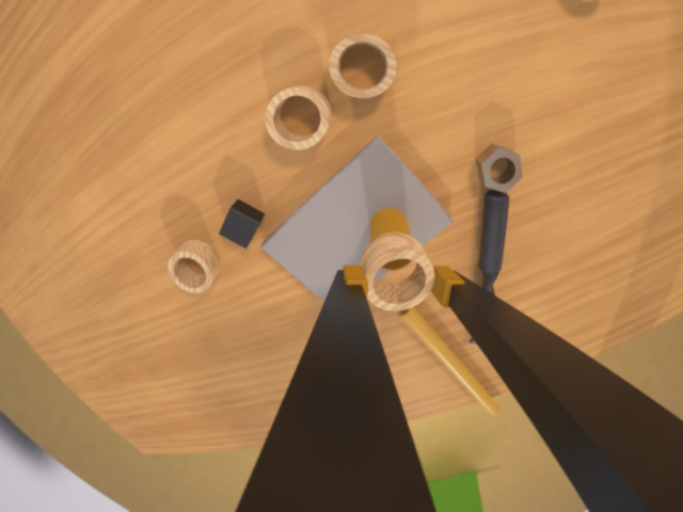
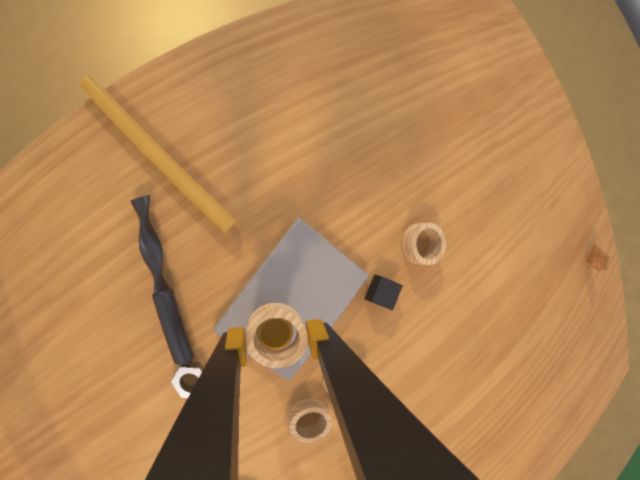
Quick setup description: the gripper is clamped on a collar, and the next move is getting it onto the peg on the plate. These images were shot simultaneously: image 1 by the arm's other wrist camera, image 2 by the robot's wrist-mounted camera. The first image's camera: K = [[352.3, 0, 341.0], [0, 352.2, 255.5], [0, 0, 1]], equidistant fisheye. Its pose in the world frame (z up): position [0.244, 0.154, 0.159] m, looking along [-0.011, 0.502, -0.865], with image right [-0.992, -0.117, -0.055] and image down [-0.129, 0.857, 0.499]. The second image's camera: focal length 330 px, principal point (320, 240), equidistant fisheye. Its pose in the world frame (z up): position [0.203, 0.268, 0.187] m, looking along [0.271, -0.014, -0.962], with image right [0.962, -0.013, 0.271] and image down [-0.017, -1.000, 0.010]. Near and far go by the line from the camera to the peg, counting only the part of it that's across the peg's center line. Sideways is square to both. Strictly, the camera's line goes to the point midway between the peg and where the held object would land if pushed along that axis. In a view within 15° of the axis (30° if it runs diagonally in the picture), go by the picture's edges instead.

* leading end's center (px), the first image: (392, 262)
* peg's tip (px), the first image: (393, 254)
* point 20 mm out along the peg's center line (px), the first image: (397, 282)
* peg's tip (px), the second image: (275, 333)
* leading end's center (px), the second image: (275, 330)
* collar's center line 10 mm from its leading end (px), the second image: (276, 337)
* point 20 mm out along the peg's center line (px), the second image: (282, 347)
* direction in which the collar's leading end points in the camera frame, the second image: [-0.16, -0.03, 0.99]
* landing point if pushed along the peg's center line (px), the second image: (274, 328)
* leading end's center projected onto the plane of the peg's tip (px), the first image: (392, 259)

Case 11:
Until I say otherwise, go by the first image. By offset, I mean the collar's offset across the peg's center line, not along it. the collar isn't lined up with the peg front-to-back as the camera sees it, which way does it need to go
forward, toward the camera

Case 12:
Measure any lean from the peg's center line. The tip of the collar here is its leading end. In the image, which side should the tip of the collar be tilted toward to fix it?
Right

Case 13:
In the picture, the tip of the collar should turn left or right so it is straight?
right

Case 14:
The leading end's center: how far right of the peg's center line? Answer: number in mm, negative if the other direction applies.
-0.5
